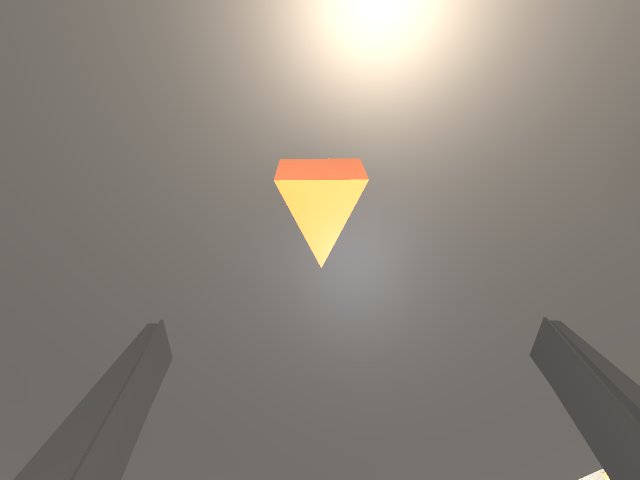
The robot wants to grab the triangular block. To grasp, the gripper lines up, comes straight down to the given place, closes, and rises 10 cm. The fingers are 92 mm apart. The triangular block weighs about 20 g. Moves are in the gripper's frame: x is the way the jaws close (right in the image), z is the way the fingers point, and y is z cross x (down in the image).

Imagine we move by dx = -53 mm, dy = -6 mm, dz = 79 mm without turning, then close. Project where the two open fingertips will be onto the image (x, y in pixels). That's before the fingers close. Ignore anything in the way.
(106, 199) and (320, 199)

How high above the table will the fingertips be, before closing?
18 mm

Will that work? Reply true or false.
false
